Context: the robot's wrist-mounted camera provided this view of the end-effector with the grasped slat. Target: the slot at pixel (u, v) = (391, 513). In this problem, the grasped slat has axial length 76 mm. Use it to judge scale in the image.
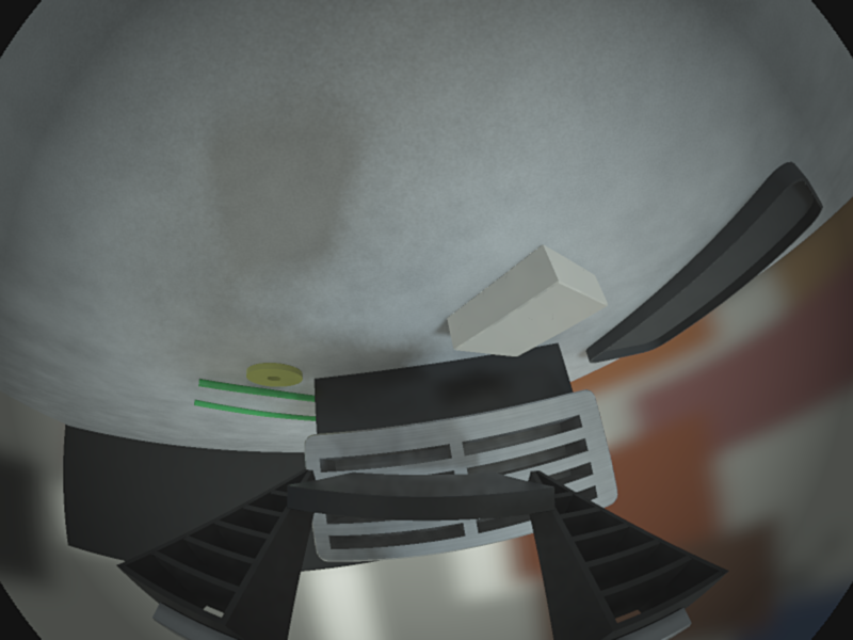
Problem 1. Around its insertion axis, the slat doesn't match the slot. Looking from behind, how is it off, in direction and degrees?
Clockwise by 9°

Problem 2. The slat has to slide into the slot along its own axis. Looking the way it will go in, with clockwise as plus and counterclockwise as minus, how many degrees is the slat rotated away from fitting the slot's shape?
+9°

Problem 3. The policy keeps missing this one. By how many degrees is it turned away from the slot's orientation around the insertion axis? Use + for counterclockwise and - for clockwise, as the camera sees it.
-9°

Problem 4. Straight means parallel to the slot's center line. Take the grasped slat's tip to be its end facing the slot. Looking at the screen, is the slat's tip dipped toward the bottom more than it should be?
No

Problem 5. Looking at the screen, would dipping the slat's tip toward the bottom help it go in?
Yes

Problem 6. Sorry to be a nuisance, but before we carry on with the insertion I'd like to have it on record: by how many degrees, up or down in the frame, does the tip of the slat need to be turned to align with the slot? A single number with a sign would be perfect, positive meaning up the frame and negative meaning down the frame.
-3°

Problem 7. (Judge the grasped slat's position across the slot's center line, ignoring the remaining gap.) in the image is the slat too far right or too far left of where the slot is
too far right

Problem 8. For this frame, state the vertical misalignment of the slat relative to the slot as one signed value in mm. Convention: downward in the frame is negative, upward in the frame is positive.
+18.3 mm
